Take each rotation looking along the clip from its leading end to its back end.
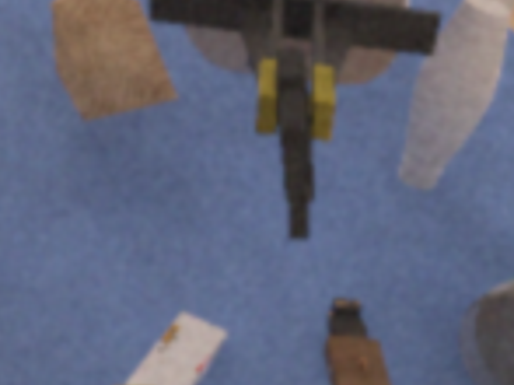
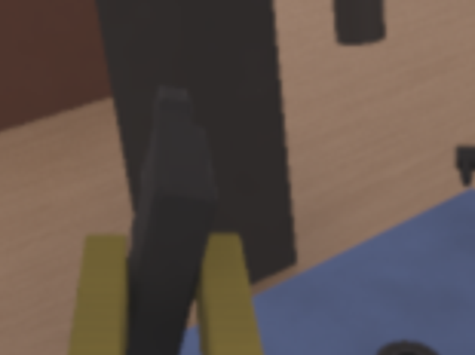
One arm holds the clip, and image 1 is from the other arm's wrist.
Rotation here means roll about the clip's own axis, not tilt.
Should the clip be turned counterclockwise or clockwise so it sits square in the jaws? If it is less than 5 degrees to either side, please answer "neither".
clockwise
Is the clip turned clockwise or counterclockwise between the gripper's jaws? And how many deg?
counterclockwise, 10 degrees
